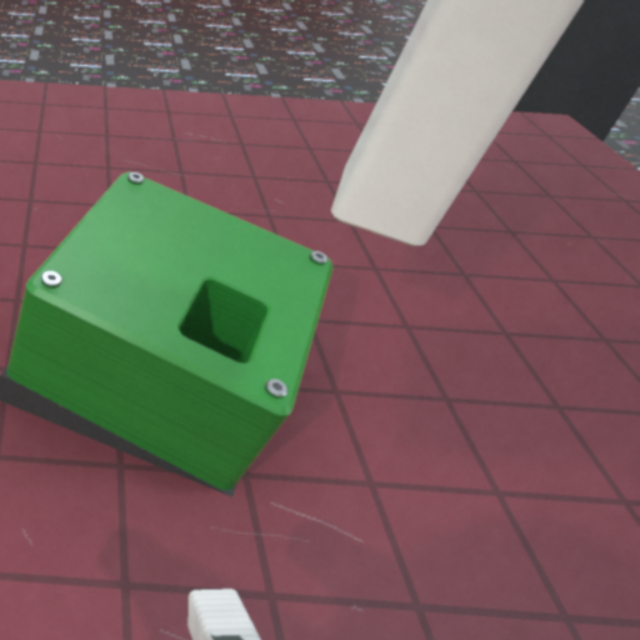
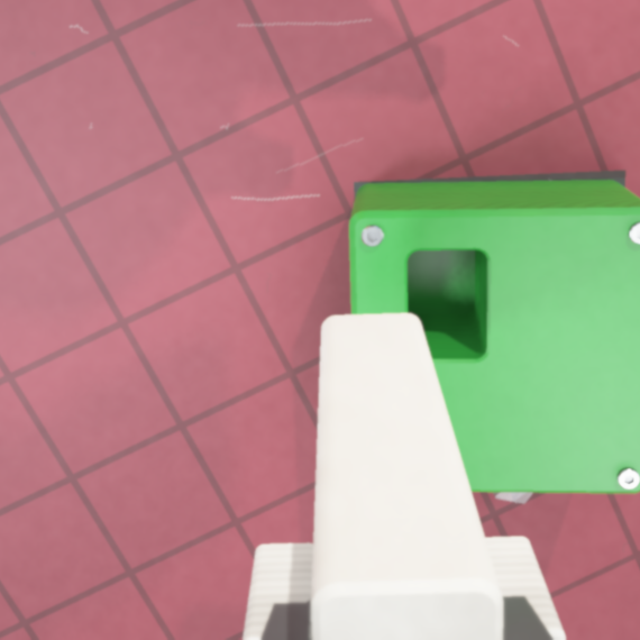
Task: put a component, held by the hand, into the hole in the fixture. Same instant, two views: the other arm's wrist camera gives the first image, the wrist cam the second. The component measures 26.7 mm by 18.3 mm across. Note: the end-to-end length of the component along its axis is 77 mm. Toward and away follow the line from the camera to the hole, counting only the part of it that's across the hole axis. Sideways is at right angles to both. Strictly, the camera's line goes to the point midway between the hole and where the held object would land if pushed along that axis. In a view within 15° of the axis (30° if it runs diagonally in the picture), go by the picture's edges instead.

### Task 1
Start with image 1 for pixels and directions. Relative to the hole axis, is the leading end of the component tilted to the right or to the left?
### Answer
right
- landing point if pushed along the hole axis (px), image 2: (377, 303)
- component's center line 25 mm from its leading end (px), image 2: (379, 446)
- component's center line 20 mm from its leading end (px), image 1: (432, 113)
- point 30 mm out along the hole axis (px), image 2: (456, 355)
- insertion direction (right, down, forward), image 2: [0.07, -0.21, 0.97]
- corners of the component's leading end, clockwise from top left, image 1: (348, 166), (425, 191), (419, 248), (332, 218)
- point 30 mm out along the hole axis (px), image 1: (276, 225)
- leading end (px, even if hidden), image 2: (372, 380)
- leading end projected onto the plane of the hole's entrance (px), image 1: (285, 346)
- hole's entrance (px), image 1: (225, 316)
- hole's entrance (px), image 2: (447, 306)
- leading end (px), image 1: (381, 204)
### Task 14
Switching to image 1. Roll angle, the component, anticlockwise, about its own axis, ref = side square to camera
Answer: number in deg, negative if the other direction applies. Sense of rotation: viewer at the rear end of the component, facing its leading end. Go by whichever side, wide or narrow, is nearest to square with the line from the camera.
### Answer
+7
